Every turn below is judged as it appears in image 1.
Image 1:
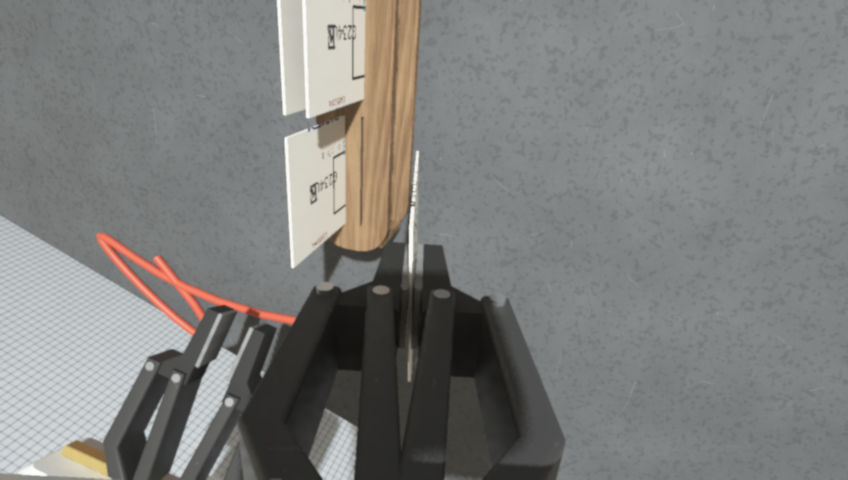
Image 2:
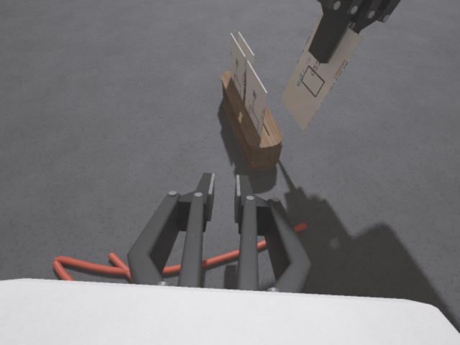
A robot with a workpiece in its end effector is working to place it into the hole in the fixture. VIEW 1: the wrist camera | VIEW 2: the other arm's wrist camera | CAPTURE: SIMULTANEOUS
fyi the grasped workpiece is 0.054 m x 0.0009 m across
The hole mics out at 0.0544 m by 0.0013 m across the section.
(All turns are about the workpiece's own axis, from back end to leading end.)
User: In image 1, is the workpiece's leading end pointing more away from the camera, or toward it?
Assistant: Away
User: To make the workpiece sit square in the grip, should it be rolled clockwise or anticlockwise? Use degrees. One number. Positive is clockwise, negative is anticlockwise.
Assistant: +3
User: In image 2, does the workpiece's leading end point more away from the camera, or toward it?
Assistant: Away
